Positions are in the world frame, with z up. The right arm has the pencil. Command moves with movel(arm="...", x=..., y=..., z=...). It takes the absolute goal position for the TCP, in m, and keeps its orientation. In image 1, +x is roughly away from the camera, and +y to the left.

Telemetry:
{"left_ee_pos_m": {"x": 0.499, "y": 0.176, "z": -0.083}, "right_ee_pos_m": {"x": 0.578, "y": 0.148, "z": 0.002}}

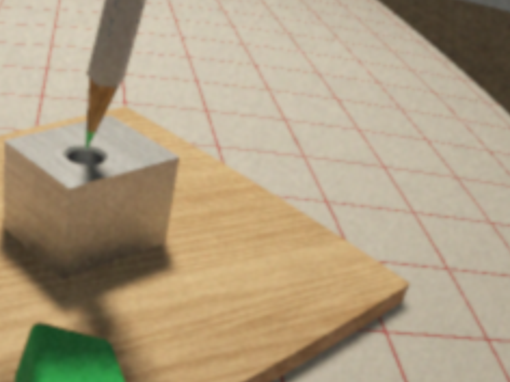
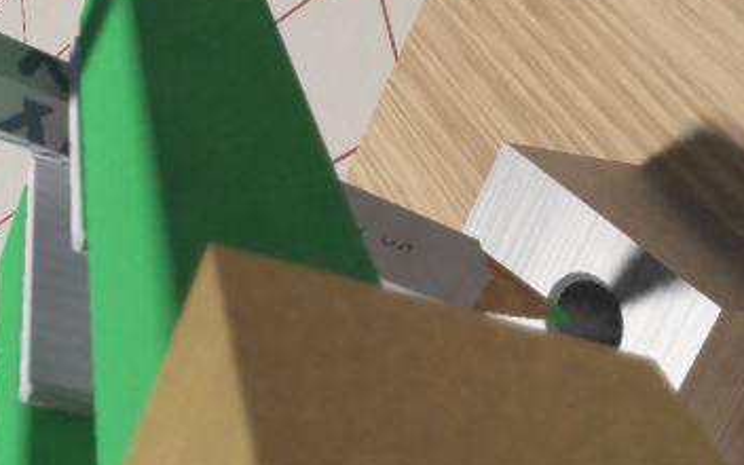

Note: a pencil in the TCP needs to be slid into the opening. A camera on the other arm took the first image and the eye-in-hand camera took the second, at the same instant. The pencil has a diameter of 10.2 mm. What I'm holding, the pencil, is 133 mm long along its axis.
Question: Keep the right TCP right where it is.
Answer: movel(arm="right", x=0.578, y=0.148, z=0.002)
